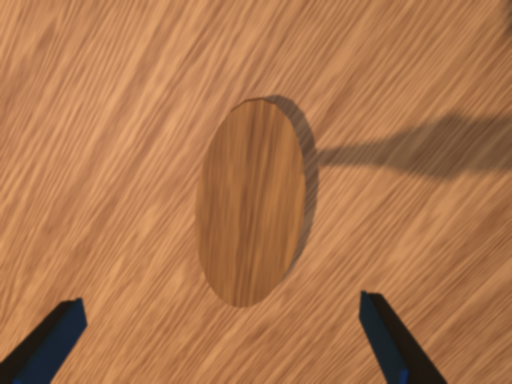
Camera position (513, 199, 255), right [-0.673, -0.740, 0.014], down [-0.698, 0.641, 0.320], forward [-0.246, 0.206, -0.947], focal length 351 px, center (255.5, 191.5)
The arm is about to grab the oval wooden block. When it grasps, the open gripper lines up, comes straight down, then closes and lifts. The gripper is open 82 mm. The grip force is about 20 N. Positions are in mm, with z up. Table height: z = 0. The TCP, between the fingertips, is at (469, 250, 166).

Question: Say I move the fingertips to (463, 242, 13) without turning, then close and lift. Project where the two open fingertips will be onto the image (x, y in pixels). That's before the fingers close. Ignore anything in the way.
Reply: (196, 171) and (311, 169)

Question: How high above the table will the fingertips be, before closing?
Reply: 13 mm

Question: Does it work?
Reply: Yes
